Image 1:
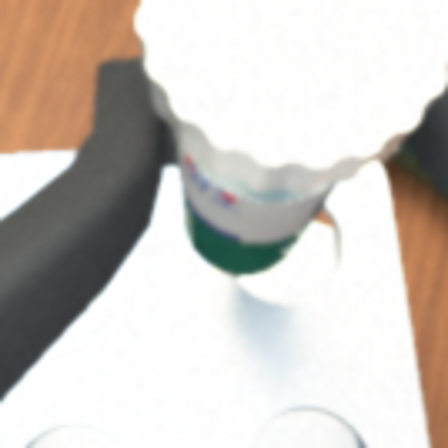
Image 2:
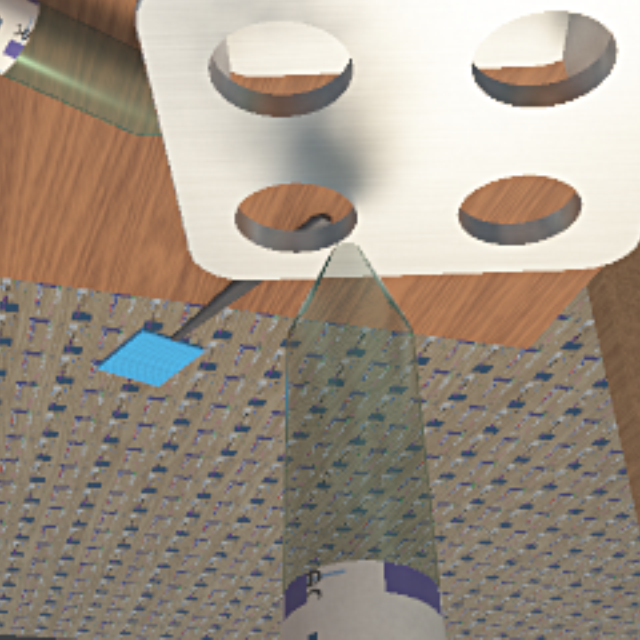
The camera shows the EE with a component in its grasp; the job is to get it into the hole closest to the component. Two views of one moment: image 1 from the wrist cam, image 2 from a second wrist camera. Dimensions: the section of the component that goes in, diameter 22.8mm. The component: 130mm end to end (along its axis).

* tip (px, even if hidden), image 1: (238, 230)
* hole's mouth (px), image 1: (285, 242)
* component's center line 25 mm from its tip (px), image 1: (244, 209)
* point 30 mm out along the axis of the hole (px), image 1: (297, 191)
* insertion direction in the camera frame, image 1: [0.00, 0.48, 0.88]
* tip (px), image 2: (346, 252)
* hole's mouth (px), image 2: (296, 219)
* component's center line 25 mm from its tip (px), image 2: (351, 363)
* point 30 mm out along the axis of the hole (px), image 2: (295, 363)
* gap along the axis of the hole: 7.4 mm
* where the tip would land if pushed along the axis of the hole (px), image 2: (345, 219)
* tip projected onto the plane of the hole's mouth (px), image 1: (237, 242)
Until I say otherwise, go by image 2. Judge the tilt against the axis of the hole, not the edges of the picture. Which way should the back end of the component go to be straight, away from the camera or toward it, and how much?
Away from the camera, 10 degrees.
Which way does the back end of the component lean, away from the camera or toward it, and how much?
Toward the camera, 10 degrees.
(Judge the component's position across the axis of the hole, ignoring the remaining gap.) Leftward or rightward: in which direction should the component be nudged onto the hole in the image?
Leftward
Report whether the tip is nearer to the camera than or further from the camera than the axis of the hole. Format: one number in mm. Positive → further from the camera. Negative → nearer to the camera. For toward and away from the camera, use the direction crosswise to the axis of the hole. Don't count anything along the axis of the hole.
+0.3
